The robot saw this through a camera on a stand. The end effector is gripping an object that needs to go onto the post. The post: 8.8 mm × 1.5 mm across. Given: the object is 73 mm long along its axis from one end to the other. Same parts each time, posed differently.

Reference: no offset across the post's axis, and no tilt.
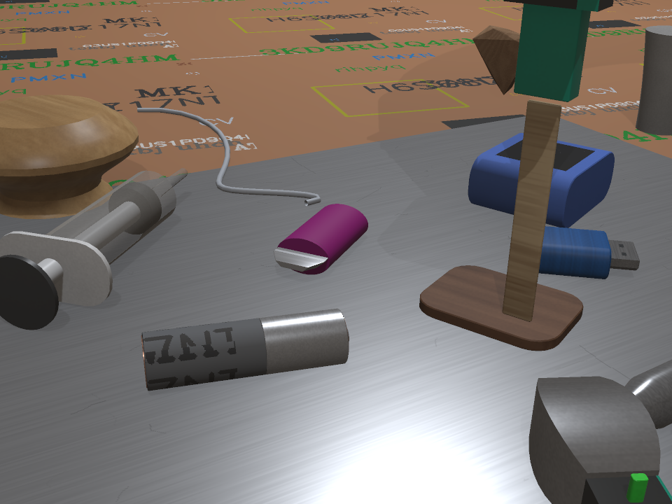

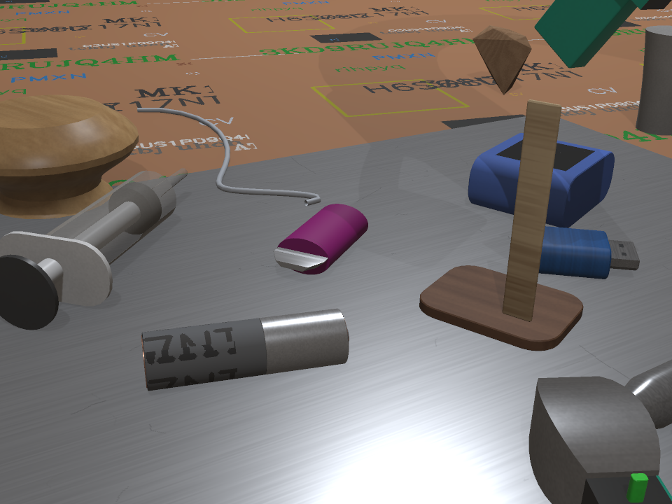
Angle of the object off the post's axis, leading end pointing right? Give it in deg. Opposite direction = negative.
-31

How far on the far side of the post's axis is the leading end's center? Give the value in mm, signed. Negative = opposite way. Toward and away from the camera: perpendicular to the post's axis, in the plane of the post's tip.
2.4

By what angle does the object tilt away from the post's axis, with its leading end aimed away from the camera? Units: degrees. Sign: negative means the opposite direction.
17
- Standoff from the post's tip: 13.1 mm

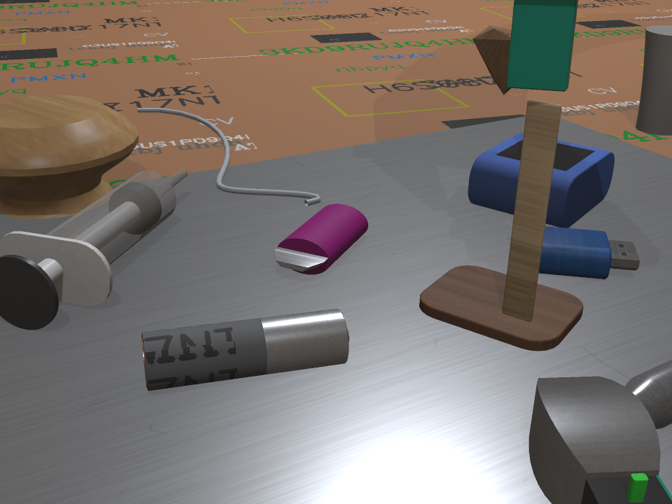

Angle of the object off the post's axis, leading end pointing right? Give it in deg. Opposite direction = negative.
1

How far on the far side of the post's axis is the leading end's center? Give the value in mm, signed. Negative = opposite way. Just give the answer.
0.5

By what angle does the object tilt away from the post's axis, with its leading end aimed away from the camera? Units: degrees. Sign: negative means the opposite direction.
-7
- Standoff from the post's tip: 3.2 mm

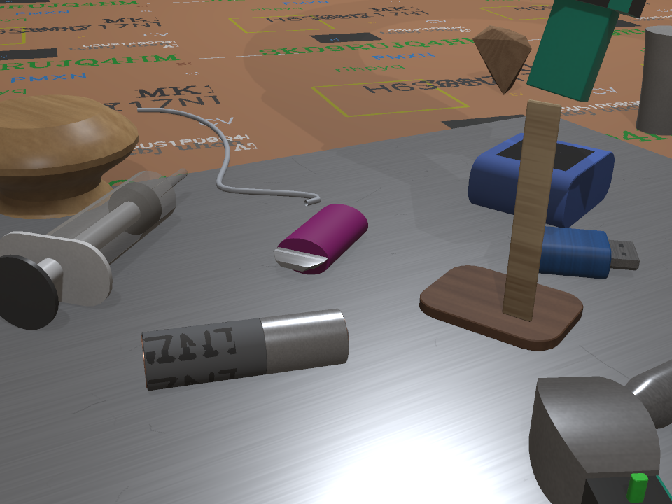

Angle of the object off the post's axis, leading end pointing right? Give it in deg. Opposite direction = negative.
-12

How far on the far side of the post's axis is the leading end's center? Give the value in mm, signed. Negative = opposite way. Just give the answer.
0.8

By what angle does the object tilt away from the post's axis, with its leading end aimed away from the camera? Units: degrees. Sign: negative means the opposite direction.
-11
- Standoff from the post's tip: 2.2 mm

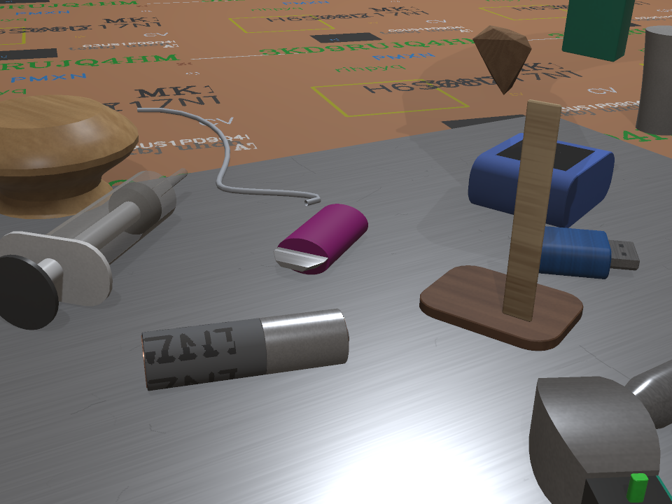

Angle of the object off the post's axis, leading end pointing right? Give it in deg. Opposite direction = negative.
-1

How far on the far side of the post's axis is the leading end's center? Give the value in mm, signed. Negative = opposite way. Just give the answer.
16.5

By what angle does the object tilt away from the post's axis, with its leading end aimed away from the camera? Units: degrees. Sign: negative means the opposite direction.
5
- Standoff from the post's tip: 9.3 mm
